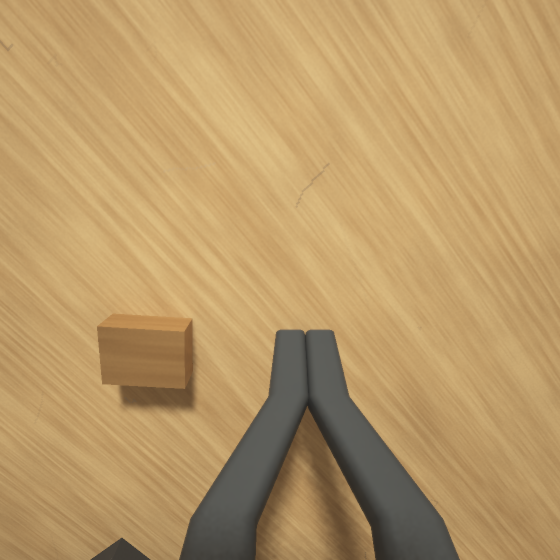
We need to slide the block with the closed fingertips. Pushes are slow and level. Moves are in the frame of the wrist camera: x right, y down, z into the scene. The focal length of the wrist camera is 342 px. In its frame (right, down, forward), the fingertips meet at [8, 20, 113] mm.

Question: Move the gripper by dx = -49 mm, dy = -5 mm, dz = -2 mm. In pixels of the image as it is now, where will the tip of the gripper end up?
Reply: [156, 326]

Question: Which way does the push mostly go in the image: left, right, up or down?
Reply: left

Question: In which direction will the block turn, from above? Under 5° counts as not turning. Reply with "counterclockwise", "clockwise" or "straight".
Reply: counterclockwise

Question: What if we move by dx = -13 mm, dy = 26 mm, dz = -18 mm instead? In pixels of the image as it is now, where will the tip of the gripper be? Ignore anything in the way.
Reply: [261, 443]

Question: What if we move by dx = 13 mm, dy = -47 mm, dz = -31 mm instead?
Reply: [368, 165]

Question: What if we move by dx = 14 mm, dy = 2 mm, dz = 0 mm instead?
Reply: [346, 344]
